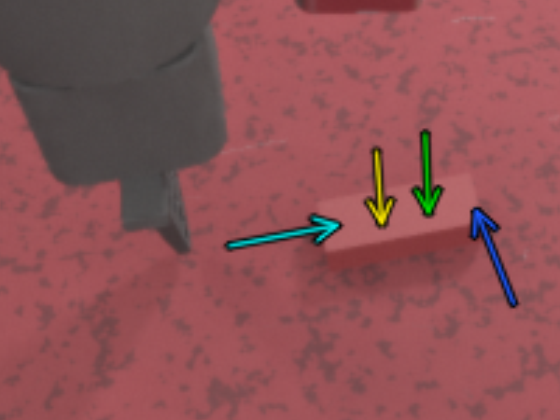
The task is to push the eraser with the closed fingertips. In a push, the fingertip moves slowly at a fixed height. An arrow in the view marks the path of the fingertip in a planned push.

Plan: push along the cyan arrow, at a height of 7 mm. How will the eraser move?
It slides along with almost no turn.
